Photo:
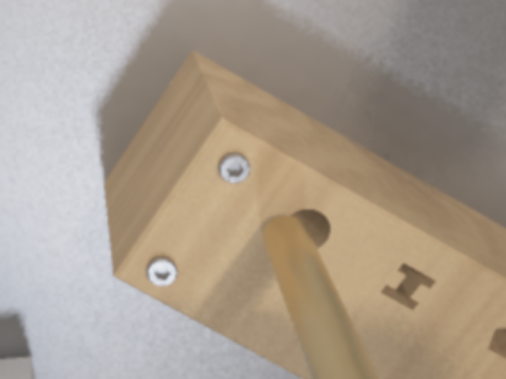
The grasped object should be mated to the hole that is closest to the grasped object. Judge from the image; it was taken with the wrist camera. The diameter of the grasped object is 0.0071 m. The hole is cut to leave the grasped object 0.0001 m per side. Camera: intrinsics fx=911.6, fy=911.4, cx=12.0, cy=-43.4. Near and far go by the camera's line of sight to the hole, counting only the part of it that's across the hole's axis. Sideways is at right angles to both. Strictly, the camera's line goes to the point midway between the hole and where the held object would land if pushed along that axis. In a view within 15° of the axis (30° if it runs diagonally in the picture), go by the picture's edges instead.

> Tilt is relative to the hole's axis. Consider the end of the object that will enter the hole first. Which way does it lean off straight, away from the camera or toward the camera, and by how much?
Away from the camera, 5°
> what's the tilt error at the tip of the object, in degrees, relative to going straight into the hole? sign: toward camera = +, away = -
-5°
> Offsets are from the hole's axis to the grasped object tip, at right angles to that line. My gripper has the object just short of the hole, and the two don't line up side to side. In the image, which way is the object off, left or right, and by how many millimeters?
Left, 3 mm
